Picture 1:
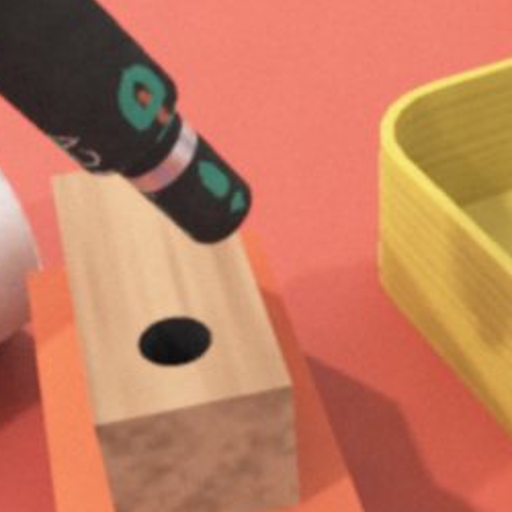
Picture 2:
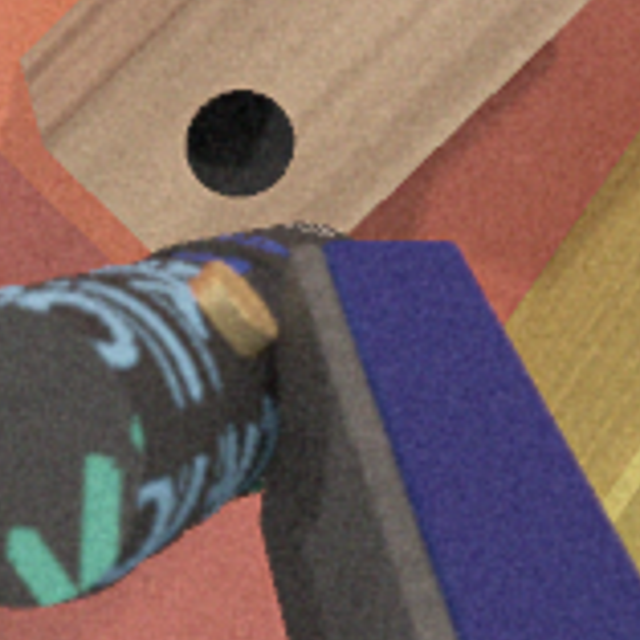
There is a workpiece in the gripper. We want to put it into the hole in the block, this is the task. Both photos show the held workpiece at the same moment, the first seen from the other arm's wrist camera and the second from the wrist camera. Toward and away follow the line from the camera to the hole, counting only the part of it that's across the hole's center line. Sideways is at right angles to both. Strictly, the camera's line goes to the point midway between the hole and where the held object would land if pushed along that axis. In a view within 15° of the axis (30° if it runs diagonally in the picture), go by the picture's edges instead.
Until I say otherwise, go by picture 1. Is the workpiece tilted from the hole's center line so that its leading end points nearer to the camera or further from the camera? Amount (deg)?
Further, 9 deg
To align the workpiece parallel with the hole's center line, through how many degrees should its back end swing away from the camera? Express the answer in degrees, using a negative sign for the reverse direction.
9
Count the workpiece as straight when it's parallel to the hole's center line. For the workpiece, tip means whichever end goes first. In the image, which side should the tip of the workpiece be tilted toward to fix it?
Left
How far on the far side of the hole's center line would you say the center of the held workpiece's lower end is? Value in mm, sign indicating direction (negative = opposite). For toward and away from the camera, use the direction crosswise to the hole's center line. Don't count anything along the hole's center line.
1
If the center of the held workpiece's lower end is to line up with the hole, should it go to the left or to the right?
Left
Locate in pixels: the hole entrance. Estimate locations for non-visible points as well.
(174, 341)
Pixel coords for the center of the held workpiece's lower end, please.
(221, 212)
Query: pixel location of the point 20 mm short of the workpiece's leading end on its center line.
(126, 122)
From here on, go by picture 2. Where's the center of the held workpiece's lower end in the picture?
(355, 305)
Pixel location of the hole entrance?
(239, 143)
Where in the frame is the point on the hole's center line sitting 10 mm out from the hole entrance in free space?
(262, 183)
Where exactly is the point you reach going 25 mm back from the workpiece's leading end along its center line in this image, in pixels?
(293, 332)
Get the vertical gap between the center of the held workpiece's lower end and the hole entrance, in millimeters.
21 mm
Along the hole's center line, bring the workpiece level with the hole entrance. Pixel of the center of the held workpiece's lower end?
(298, 207)
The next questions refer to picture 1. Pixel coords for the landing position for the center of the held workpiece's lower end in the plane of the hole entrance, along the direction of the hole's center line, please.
(234, 331)
